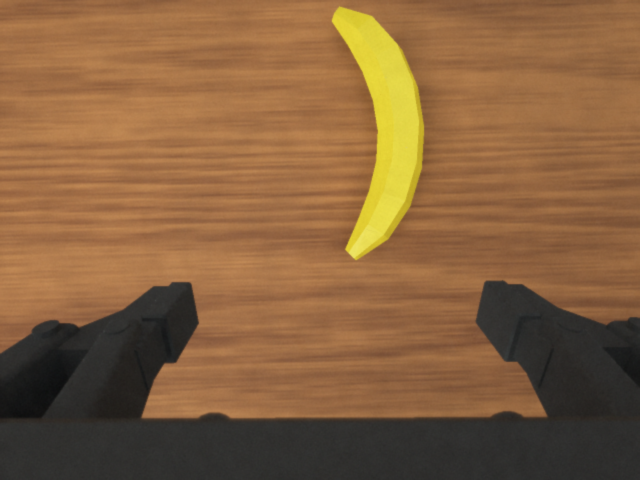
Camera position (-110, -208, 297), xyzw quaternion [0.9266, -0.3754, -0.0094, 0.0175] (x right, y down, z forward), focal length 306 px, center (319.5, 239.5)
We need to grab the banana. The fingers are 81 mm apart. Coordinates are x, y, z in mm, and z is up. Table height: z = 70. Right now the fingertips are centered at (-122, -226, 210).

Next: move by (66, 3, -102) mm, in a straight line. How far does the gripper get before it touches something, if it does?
All the way

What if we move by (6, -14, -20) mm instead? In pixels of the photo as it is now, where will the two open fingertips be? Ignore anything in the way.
(259, 305) and (488, 303)

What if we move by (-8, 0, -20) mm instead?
(203, 304) and (432, 303)

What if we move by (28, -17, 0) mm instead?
(308, 276) and (593, 275)

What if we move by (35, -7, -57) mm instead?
(307, 232) and (480, 231)
